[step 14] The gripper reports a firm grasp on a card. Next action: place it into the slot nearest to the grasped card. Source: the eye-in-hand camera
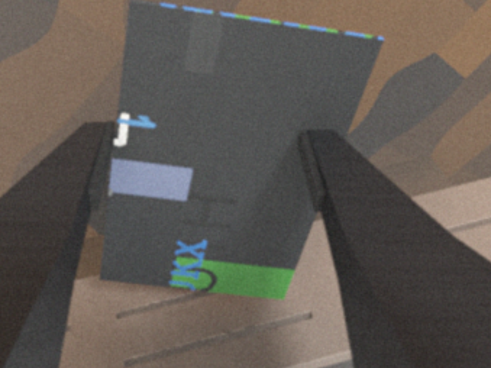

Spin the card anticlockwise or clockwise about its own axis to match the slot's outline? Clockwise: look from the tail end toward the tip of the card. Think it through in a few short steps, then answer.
Across its tip, its midline runs from [104, 279] to [278, 298]
Matched to the slot, that would run from [104, 295] to [274, 283]
So it's rolled about 13° clockwise
So: Anticlockwise
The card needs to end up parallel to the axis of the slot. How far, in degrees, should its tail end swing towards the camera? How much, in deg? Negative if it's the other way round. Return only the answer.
3
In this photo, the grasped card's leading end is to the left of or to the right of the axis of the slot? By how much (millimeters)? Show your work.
Tip at [192, 289], slot at [206, 292]
Gap along the axis ≈ 8.5 mm
Pushed straight in, it lands at [196, 305]
Its miss has a component of 12.1 px to the left
Scale that way ≈ 3.32 px/mm
Offset = 12.1 / 3.32 = 3.6 mm
So: Left, 3.6 mm
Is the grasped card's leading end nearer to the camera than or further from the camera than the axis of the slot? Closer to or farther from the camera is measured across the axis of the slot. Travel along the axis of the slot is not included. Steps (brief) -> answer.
Tip at [192, 289], slot at [206, 292]
Gap along the axis ≈ 8.5 mm
Pushed straight in, it lands at [196, 305]
Its miss has a component of 11.2 px nearer to the camera
Scale that way ≈ 2.81 px/mm
Offset = 11.2 / 2.81 = 4.0 mm
So: Nearer
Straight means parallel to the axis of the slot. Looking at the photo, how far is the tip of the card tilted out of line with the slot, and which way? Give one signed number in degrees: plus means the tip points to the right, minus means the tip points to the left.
-16°
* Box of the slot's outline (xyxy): [116, 267, 293, 318]
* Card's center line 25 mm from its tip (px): [208, 227]
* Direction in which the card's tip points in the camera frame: [-0.16, 0.79, 0.59]
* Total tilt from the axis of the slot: 17°
